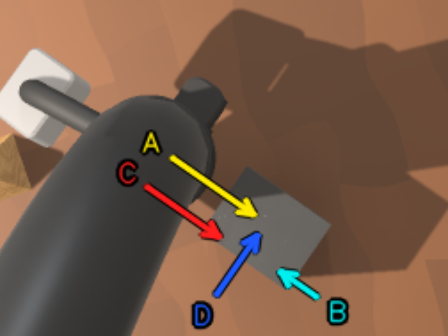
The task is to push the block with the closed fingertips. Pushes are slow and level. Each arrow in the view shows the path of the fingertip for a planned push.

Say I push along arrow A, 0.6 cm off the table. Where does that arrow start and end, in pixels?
From [172, 158] to [253, 214]

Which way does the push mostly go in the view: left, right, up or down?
right

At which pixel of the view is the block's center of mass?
[266, 225]

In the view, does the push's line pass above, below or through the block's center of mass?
Through it

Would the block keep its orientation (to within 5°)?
Yes
